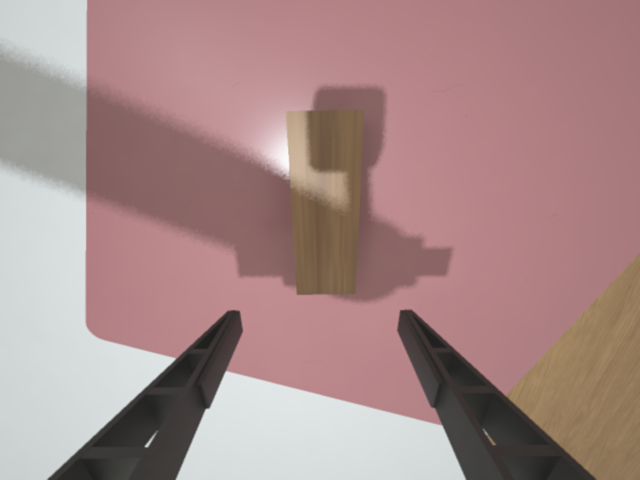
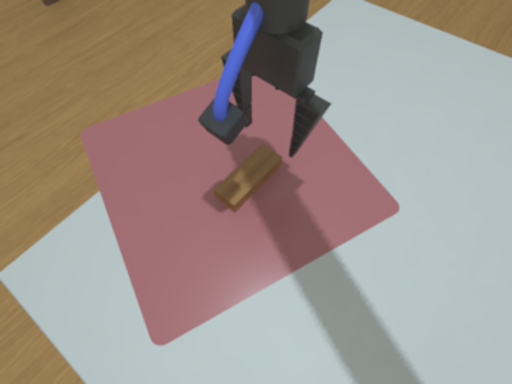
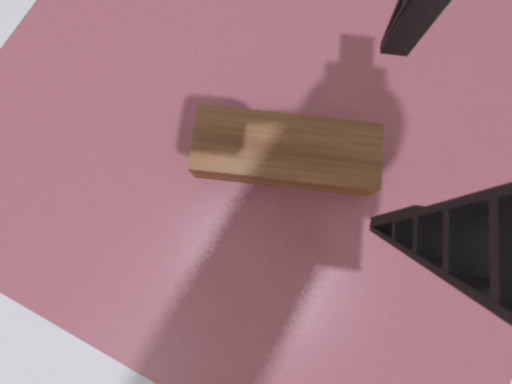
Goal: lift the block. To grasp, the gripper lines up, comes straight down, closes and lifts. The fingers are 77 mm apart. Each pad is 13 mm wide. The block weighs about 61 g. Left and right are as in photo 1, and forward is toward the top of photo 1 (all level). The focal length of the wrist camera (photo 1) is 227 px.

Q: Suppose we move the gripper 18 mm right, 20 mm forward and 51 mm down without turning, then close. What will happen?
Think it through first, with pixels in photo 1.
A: Open fingertips: (289, 244) and (403, 244)
Their height above the table: 14 mm
Way in: clear.
The fingers overlap it by 9 mm from their tips.
Width at the pads: 41 mm
Once gripped, the pads press on it about 5° from head-on.
Weight: about 61 g
Center of mass: (325, 211), 22 mm horizontally from the middle of where it's gripped
The pads can hold that.
Answer: It's held firmly, and lifts cleanly.
